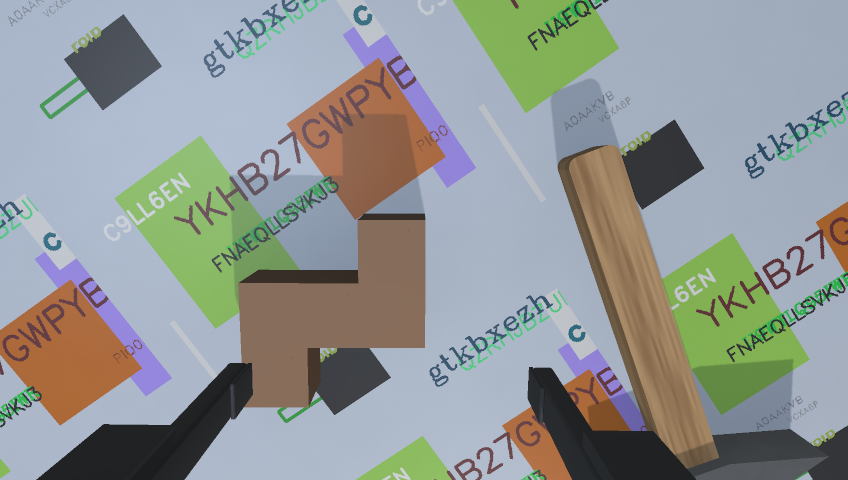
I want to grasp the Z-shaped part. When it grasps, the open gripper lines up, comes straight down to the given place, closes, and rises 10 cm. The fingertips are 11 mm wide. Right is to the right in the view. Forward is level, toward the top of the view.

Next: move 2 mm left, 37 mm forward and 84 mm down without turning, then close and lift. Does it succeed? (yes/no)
yes
